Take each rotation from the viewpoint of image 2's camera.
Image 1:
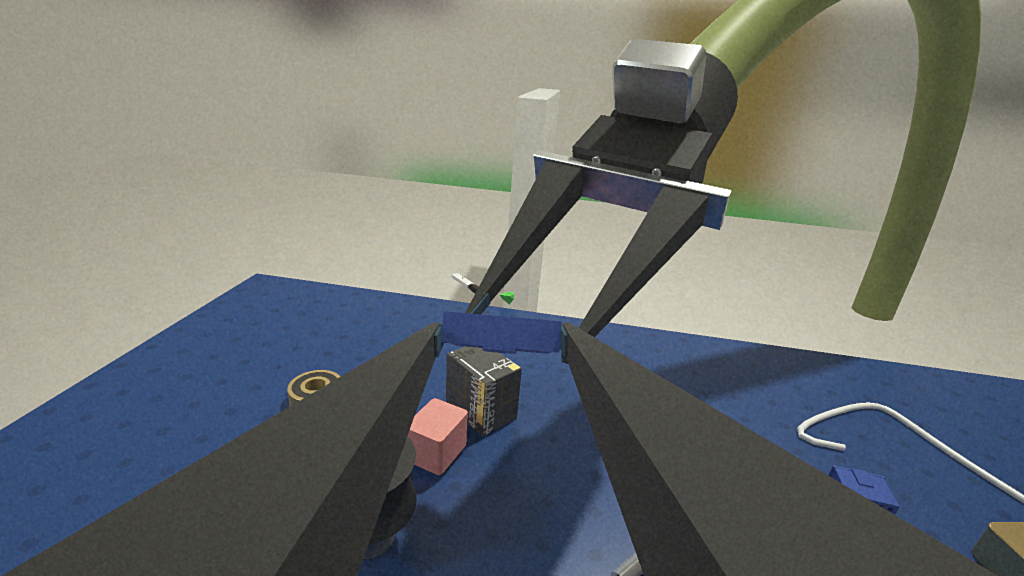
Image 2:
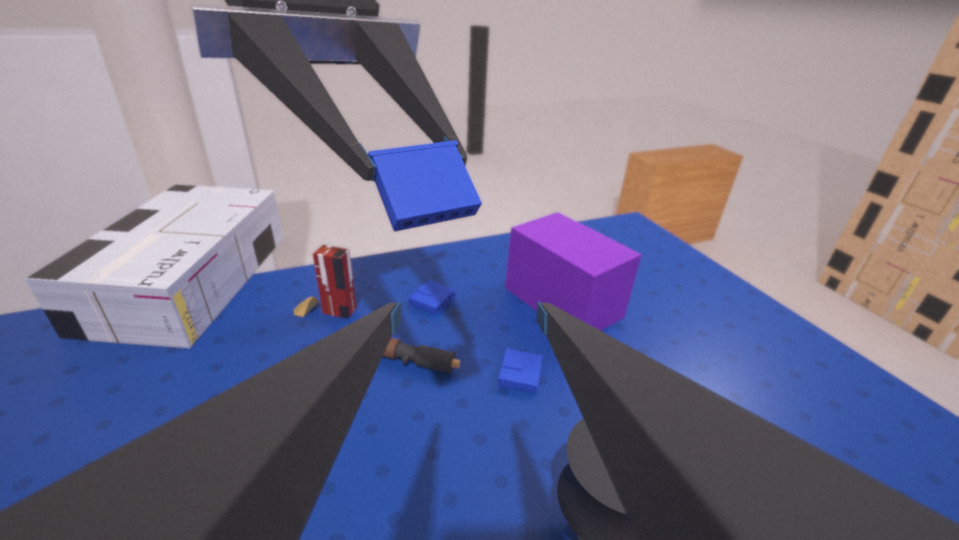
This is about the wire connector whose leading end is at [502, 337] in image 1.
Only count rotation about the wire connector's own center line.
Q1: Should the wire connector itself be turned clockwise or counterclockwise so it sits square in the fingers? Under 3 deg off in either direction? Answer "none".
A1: Clockwise

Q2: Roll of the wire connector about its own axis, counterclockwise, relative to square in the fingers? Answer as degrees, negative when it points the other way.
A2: 5

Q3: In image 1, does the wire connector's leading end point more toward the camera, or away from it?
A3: Away
